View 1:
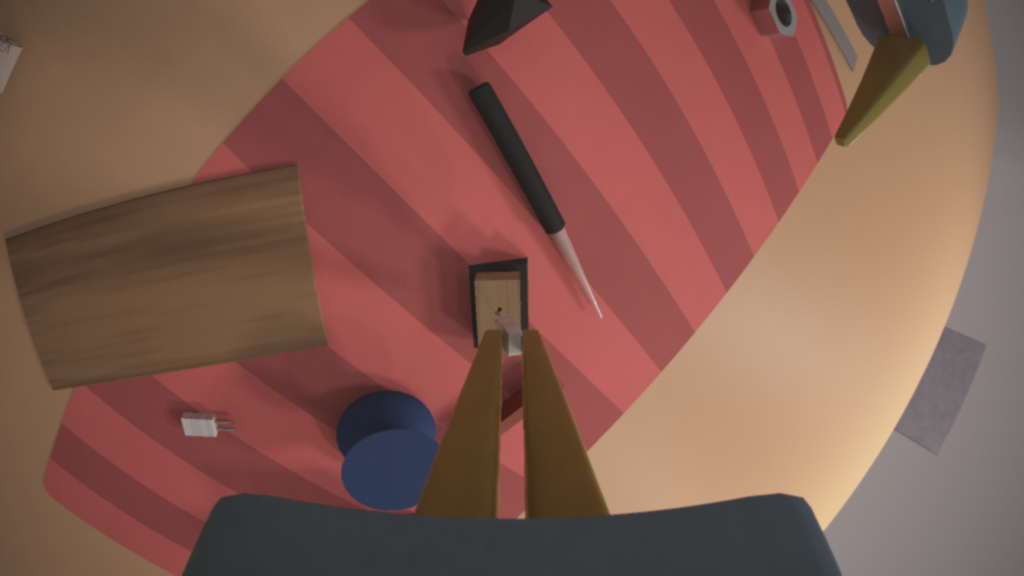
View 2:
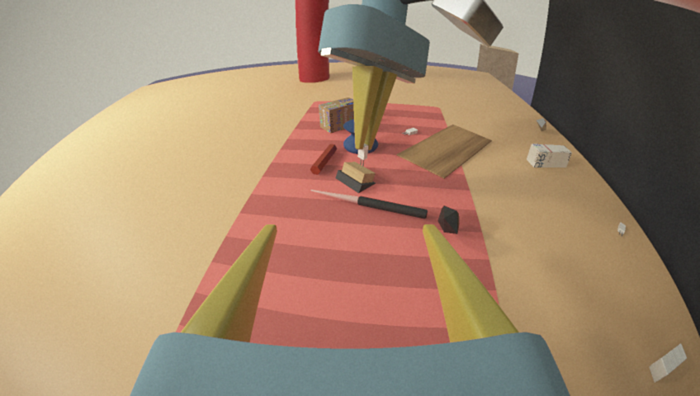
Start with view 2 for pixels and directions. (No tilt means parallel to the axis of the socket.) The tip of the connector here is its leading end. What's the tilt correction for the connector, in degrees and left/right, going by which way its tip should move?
10° left

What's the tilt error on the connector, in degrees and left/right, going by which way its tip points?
10° right

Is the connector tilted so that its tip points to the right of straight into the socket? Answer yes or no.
yes

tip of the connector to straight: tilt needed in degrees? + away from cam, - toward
-13°

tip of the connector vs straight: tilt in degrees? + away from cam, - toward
+13°

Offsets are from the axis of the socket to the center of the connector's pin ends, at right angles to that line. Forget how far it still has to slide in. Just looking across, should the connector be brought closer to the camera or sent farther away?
closer

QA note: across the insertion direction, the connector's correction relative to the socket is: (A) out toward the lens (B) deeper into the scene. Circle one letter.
A
